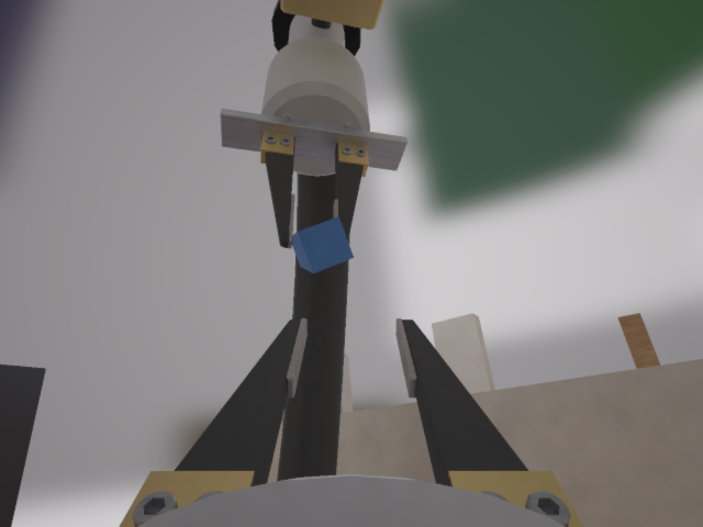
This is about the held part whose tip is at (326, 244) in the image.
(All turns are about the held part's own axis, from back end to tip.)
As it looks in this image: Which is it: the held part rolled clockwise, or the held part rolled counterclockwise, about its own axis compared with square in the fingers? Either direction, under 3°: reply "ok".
Counterclockwise
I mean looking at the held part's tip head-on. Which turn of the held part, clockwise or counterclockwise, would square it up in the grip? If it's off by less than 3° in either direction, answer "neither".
Clockwise
